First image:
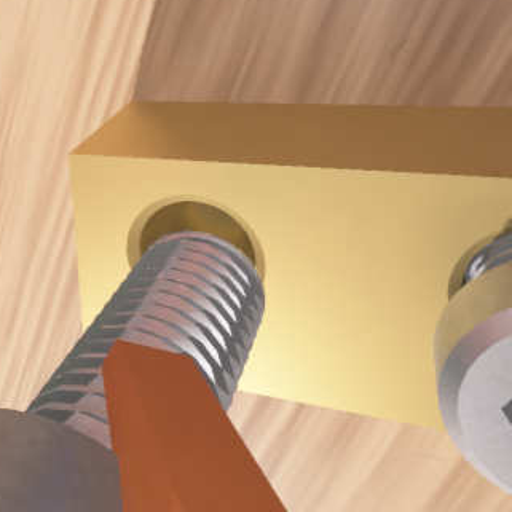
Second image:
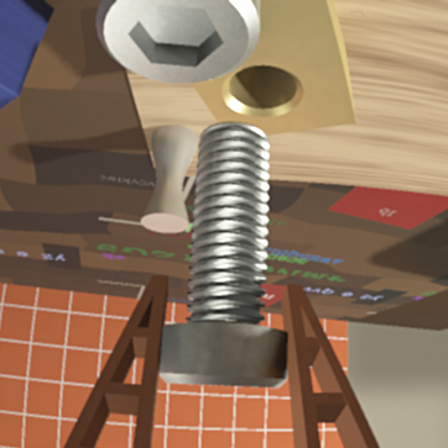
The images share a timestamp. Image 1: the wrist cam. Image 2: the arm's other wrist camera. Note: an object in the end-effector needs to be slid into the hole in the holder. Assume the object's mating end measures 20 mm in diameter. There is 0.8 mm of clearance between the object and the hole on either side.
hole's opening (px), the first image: x=192, y=259
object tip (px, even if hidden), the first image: x=200, y=287
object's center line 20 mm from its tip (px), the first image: x=162, y=357
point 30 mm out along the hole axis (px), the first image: x=147, y=347
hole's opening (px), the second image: x=262, y=92
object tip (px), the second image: x=234, y=139
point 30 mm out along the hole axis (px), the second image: x=262, y=173
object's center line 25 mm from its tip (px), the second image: x=230, y=220
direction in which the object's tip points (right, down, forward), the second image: [0.05, -0.98, 0.21]
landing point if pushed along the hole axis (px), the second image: x=236, y=84
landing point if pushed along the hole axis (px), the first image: x=226, y=231
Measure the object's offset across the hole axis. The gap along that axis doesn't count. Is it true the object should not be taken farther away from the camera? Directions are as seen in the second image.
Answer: No
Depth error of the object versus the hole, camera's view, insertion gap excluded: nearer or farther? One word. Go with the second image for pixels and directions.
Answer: nearer
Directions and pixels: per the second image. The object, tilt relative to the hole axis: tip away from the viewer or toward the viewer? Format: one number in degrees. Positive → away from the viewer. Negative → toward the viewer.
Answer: -2.1
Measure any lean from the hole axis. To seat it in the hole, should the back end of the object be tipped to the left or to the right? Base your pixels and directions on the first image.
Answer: right
